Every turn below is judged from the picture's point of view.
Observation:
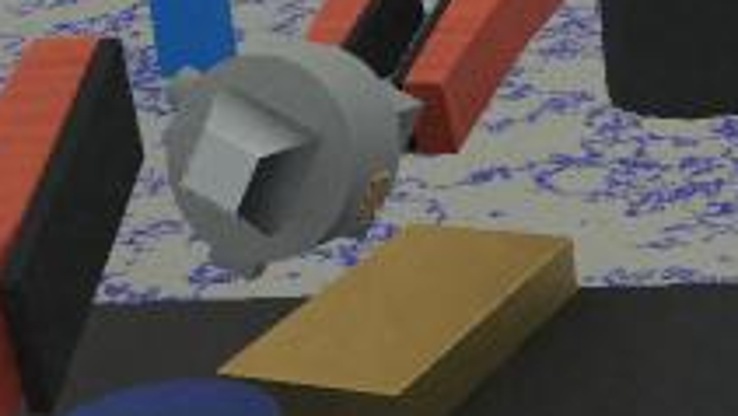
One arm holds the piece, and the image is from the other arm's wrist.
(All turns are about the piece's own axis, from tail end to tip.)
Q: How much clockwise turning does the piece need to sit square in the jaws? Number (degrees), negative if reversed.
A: -27
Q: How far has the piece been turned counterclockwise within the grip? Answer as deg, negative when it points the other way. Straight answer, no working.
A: -27
